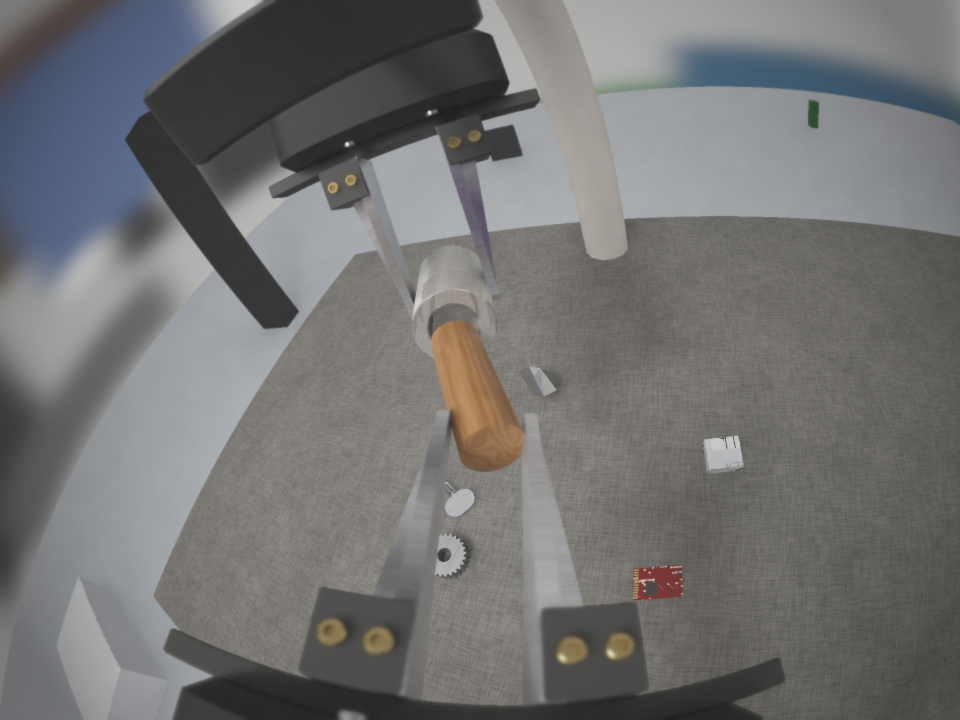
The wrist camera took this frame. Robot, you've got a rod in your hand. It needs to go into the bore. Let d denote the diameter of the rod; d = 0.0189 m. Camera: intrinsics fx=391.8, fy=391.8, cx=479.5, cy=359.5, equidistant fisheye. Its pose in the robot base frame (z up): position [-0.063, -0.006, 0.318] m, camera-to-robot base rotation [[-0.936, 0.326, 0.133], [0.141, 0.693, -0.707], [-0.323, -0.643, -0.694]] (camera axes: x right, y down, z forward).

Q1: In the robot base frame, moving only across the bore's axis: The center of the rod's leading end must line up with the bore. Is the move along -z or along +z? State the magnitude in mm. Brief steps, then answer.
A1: Move right ≈ 0.1 mm, along [-0.94, 0.06, -0.33]
Move farther from the camera ≈ -4.6 mm, along [0.33, 0.17, -0.93]
z: 0.1 × -0.33 + -4.6 × -0.93 = 4.2 mm
Answer: 4.2 mm +z
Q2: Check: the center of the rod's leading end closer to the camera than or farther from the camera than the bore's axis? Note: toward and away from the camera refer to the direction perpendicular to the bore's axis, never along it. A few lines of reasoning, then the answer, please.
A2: Tip at [455, 342], bore at [454, 328]
Gap along the axis ≈ 2.8 mm
Pushed straight in, it lands at [455, 338]
Its miss has a component of 10.2 px farther from the camera
Scale that way ≈ 2.23 px/mm
Offset = 10.2 / 2.23 = 4.6 mm
Answer: Farther
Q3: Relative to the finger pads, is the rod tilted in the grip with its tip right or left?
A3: Left
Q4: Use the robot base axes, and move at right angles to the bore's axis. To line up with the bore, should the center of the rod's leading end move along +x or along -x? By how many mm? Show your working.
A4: Move right ≈ 0.1 mm, along [-0.94, 0.06, -0.33]
Move farther from the camera ≈ -4.6 mm, along [0.33, 0.17, -0.93]
x: 0.1 × -0.94 + -4.6 × 0.33 = -1.6 mm
Answer: 1.6 mm -x
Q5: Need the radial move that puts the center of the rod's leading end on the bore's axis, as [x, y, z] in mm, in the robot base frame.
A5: [-1.6, -0.8, 4.2]
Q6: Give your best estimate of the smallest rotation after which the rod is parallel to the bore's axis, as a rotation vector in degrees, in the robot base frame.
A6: [3, 1, -8]
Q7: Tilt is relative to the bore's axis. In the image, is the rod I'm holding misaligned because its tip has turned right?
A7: No
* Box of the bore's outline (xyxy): [428, 304, 480, 350]
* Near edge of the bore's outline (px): [453, 304]
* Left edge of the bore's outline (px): [428, 329]
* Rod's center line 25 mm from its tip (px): [469, 380]
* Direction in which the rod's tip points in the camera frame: [-0.23, -0.55, 0.80]
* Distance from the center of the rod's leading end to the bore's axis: 4.6 mm
